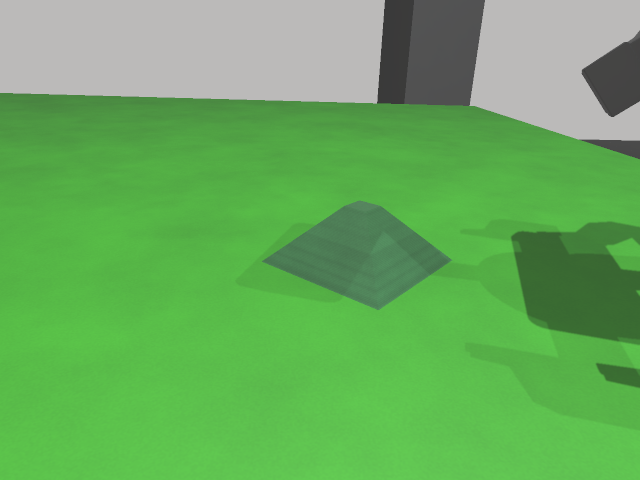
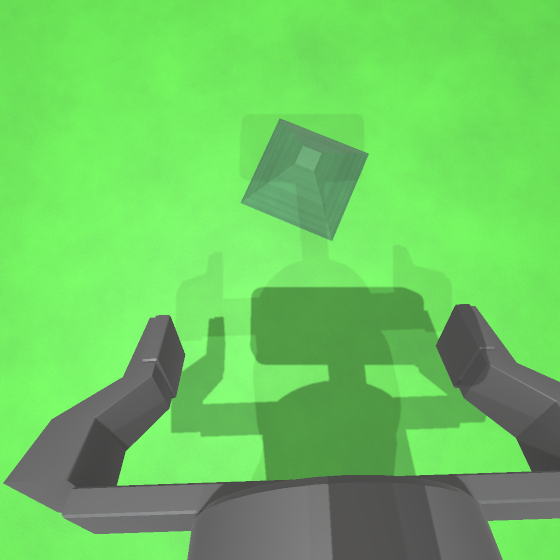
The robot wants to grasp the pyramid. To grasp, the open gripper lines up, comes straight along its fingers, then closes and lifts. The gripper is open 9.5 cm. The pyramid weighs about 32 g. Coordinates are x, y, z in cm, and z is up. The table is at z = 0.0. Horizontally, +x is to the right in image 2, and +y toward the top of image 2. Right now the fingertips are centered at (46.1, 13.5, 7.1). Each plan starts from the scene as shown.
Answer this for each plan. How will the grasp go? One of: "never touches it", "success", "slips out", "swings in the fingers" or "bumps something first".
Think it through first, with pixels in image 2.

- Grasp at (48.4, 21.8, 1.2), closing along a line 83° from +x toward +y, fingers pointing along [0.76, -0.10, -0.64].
Open fingertips: (333, 261) and (351, 100)
Their height above the table: 1.2 cm
Way in: clear.
The fingers overlap it by 2.9 cm from their tips.
They meet a corner or a slope.
That's too steep for friction to hold.
Answer: slips out

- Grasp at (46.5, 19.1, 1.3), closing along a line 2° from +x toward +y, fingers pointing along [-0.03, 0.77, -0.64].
Open fingertips: (223, 228) and (395, 221)
Their height above the table: 1.3 cm
Way in: clear.
Between the pads: nothing. They close 0.4 cm short of it.
Answer: never touches it
